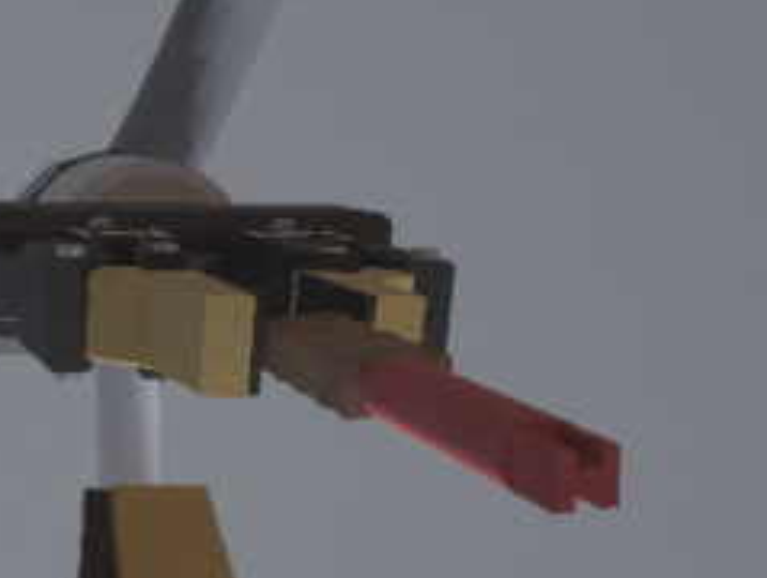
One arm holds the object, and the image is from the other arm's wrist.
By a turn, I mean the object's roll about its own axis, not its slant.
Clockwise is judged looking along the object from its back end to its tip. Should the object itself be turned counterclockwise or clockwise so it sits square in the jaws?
counterclockwise
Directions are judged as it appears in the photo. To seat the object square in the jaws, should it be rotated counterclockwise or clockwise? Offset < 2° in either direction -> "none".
clockwise
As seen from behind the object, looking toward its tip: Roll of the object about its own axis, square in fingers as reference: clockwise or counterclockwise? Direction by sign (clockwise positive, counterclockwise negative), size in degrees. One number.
7
